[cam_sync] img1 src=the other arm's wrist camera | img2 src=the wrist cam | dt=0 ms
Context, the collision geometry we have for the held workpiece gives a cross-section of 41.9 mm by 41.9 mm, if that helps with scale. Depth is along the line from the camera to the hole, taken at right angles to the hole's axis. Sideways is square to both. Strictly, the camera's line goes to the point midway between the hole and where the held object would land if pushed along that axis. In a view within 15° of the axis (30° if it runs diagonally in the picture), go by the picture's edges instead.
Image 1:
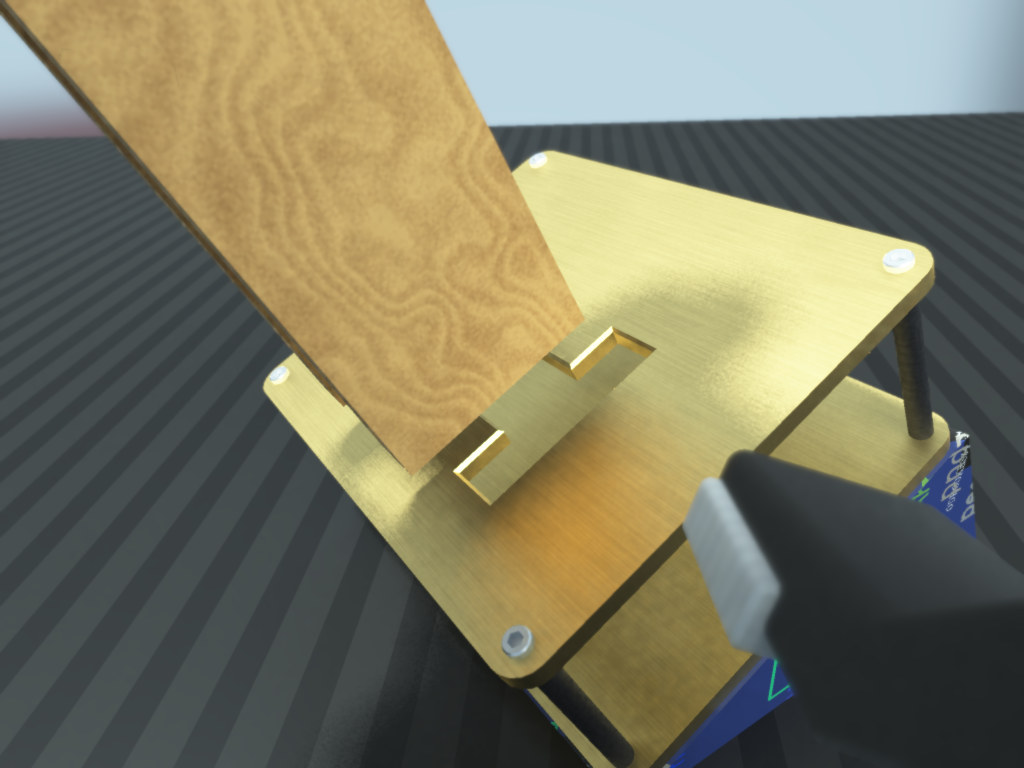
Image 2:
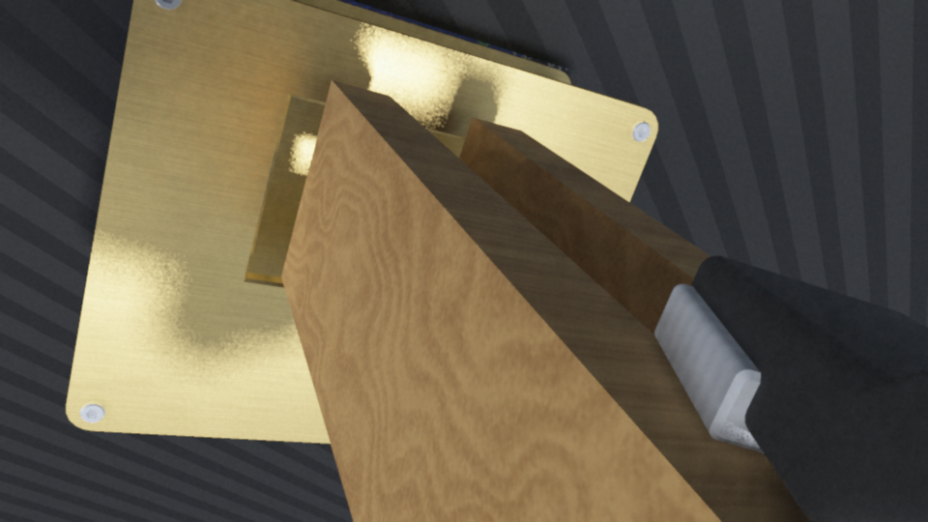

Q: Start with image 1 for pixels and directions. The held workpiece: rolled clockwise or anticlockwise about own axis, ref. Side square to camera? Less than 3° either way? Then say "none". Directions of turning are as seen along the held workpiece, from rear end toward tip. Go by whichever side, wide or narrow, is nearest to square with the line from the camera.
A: anticlockwise
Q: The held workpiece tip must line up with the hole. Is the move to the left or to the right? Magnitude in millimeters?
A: right, 8 mm
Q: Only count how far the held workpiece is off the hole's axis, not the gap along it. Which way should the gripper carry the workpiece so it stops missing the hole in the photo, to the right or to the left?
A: It should carry it to the right.
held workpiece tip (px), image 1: (443, 354)
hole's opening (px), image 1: (511, 381)
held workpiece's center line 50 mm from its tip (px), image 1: (292, 136)
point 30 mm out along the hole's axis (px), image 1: (442, 272)
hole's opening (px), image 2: (361, 210)
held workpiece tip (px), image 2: (403, 202)
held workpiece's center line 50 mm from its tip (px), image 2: (488, 314)
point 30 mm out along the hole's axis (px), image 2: (395, 265)
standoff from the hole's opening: 13 mm
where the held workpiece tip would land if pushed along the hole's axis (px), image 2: (387, 182)
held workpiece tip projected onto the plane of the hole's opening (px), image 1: (473, 398)
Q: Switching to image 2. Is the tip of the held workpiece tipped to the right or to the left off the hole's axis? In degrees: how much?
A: 0°
